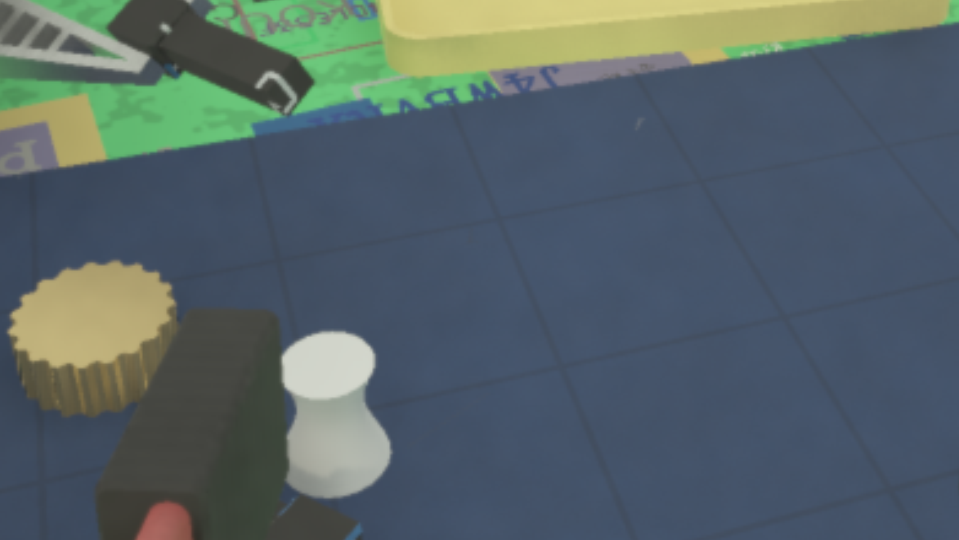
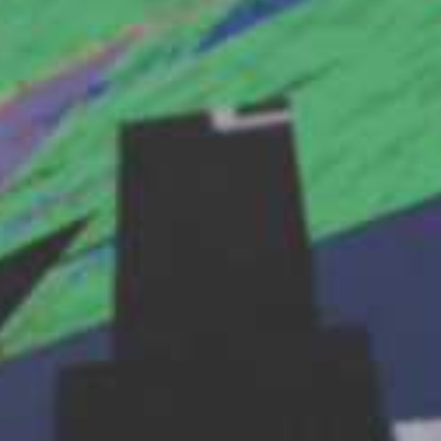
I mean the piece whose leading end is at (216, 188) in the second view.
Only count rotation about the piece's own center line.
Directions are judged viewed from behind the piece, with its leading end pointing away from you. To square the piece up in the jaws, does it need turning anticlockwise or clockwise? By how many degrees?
clockwise, 5°
